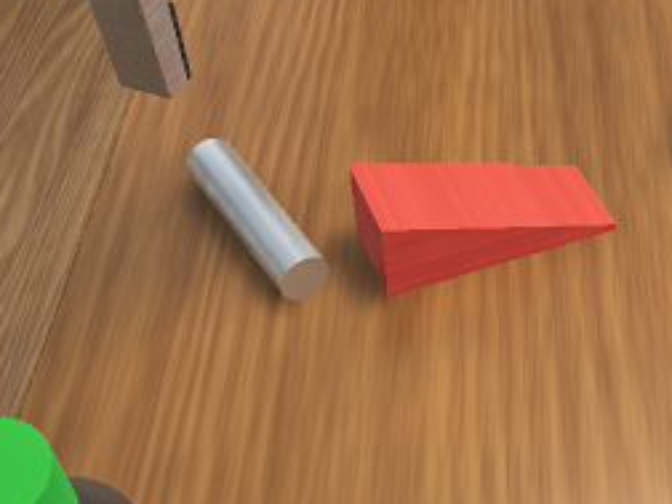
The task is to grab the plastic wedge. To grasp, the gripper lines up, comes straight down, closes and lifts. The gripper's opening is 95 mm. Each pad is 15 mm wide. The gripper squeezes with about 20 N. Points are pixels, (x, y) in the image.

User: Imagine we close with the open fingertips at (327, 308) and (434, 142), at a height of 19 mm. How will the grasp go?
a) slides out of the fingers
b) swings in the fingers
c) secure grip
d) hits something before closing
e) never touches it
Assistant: a
